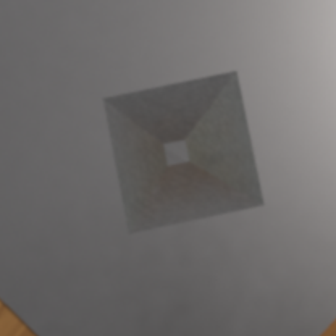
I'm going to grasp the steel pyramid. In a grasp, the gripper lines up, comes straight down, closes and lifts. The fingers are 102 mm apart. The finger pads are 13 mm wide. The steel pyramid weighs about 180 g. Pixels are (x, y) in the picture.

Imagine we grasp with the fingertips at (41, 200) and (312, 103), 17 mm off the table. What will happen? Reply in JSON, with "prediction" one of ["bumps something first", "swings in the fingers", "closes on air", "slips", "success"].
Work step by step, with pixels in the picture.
Way in: clear.
The fingers overlap it by 6 mm from their tips.
They meet a corner or a slope.
That's too steep for friction to hold.
Answer: {"prediction": "slips"}
